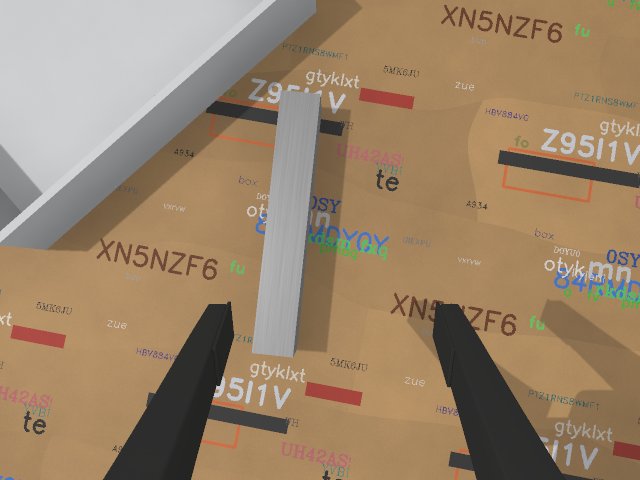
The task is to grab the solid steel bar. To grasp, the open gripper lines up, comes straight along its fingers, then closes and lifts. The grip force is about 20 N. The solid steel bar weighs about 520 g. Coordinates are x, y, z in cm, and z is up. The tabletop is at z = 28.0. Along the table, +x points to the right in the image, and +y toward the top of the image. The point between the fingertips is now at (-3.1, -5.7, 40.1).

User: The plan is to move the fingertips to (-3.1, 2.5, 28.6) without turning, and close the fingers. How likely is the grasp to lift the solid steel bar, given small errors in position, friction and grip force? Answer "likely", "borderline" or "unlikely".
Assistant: borderline

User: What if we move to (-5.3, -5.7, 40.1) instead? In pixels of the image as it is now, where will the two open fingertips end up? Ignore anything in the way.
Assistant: (159, 318) and (359, 318)

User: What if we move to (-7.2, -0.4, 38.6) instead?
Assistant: (122, 156) and (300, 155)
